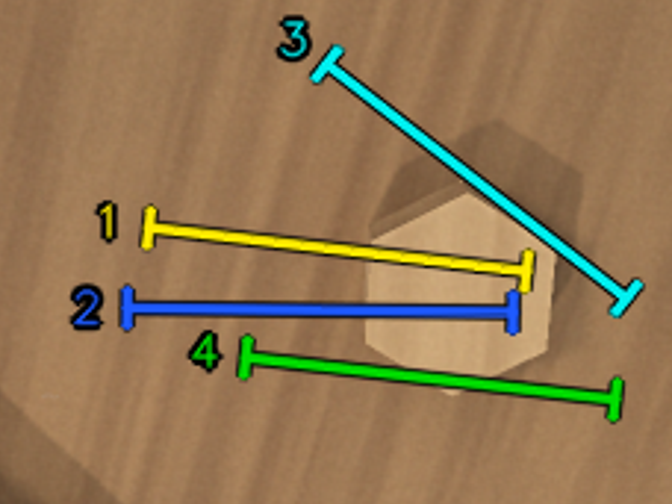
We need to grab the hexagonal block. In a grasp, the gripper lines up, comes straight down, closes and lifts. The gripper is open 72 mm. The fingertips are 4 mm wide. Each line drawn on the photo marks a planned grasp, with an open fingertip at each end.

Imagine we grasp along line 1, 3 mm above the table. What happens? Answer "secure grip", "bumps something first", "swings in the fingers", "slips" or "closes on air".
bumps something first
